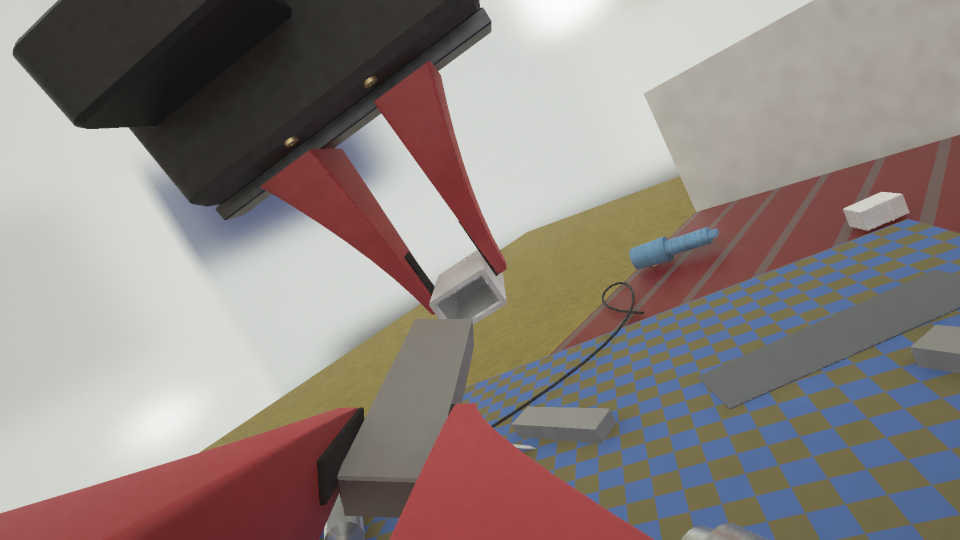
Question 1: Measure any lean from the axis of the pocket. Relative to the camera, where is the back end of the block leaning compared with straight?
Away from the camera
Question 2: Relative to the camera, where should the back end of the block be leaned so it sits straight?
Toward the camera
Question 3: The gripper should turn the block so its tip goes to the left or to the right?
So the tip goes to the left.
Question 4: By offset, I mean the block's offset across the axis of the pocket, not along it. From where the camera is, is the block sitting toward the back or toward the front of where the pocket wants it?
back
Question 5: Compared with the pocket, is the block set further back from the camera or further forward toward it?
Further back
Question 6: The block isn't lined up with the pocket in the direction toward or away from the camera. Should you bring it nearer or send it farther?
Nearer
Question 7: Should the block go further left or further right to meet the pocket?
right
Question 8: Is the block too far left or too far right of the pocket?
left
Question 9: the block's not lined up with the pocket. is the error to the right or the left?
to the left
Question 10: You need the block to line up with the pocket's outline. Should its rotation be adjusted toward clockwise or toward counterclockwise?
It should be adjusted toward counterclockwise.
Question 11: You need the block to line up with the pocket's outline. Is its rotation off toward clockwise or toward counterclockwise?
It's off toward clockwise.
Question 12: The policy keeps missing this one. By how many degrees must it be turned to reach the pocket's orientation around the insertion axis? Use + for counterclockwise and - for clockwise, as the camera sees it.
31°
